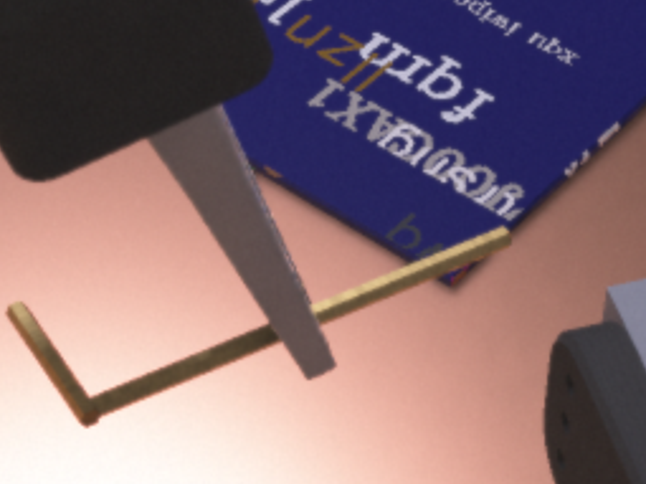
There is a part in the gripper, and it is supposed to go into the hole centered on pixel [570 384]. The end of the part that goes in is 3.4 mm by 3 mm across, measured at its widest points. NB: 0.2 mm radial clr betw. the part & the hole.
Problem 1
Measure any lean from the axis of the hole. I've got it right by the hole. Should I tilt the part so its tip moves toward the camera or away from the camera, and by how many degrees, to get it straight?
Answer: Tip toward the camera, 8.8°
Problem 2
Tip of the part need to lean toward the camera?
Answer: Yes
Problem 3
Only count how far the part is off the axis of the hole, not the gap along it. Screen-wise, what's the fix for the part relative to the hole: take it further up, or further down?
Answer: Take it further down on the screen.
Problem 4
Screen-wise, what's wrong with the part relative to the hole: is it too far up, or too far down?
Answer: It's too far up on the screen.
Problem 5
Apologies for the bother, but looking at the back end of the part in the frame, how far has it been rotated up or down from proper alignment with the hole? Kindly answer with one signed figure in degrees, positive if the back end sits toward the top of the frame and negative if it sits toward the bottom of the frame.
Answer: -10.2°
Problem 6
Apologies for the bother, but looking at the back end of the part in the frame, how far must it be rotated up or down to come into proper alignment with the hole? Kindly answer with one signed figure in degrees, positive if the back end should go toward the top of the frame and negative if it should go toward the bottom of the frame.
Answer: +10.2°
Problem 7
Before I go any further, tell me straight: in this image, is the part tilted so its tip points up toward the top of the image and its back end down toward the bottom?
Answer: Yes
